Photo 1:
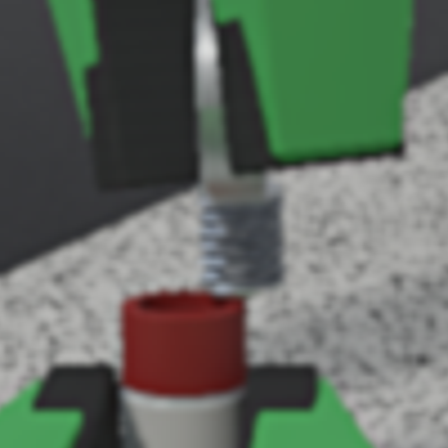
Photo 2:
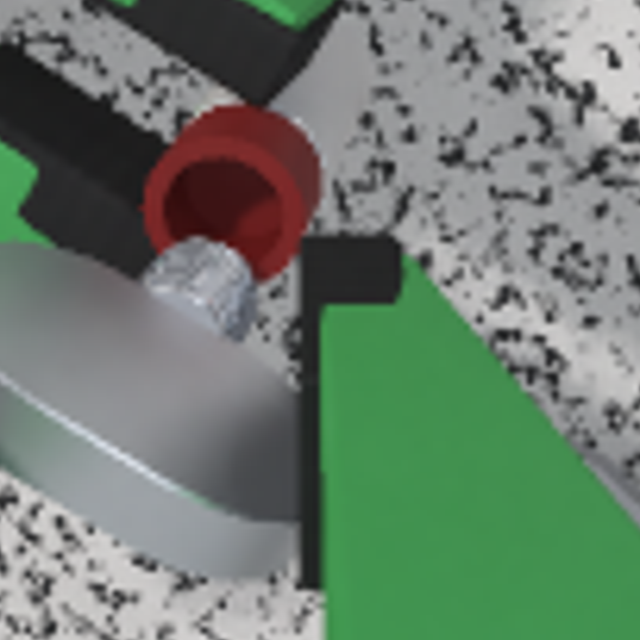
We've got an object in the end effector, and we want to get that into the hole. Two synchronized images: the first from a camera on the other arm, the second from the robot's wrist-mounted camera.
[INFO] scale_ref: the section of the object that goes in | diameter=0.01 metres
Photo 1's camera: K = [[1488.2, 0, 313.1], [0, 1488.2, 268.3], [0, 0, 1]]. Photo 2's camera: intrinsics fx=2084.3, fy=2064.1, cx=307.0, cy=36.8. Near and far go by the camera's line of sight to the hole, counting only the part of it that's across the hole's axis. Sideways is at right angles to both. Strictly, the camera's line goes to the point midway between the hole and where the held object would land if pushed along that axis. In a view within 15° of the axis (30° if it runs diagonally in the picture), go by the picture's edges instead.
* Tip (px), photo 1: (242, 285)
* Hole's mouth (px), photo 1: (183, 302)
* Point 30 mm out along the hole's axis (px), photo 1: (178, 22)
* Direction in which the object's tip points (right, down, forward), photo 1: [0.01, 0.97, 0.25]
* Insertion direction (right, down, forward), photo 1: [0.00, 0.98, 0.21]
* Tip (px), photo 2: (203, 291)
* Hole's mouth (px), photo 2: (223, 214)
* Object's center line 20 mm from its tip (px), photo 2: (136, 392)
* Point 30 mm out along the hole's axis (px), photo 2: (130, 372)
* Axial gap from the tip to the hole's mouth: 1 mm
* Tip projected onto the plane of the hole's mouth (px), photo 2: (207, 284)
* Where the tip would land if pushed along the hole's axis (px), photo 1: (243, 298)
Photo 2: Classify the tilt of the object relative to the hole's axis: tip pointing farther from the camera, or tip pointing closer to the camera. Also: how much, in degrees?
1° farther
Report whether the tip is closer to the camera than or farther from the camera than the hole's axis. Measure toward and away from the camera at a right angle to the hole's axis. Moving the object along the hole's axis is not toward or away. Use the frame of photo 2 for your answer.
Farther
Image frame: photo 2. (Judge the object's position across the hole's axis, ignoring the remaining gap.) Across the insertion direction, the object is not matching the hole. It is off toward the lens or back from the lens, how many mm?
Back from the lens, 6 mm.
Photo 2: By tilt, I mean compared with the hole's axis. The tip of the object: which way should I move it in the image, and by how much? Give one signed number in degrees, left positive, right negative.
2°
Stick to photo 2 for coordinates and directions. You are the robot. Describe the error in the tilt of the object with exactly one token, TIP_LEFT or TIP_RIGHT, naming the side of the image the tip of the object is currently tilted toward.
TIP_RIGHT
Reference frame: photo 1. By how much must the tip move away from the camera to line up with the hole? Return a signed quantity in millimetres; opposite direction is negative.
-1
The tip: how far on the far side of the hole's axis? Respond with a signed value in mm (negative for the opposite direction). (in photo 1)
1
